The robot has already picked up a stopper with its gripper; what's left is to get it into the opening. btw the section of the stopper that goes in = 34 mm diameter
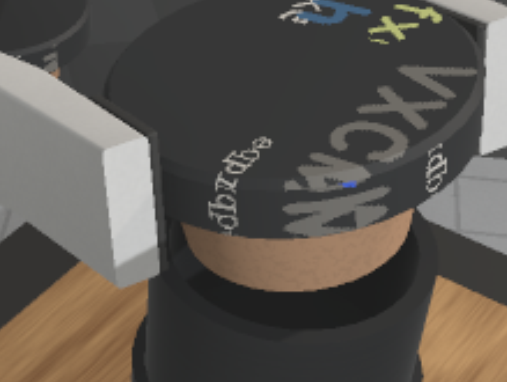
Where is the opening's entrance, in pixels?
(293, 242)
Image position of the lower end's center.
(295, 218)
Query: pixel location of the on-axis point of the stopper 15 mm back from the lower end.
(291, 127)
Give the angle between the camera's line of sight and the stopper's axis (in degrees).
52
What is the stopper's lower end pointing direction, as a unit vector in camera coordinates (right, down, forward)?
[0.15, 0.73, 0.67]
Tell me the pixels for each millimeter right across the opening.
7.2
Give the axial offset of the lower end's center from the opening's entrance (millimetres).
4.5
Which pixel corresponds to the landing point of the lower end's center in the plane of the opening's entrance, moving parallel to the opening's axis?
(292, 243)
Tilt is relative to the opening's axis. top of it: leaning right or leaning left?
left
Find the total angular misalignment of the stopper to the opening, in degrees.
9
